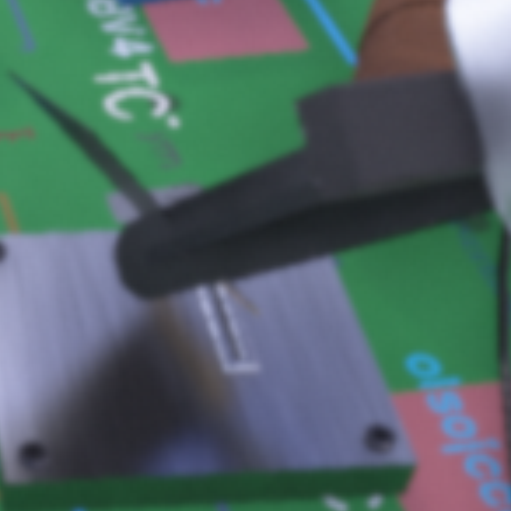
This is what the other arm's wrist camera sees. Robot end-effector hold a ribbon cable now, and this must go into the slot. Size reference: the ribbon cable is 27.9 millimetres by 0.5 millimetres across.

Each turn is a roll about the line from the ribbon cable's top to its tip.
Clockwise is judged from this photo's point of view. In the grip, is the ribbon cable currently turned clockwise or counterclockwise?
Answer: clockwise

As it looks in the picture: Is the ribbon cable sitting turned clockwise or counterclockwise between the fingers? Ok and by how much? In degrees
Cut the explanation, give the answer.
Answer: clockwise, 19°

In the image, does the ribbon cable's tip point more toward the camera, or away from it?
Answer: away

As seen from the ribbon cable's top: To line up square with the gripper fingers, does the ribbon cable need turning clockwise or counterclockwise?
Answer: counterclockwise

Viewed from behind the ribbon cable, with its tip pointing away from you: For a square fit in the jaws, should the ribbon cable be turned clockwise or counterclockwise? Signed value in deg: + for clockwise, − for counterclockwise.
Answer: -19
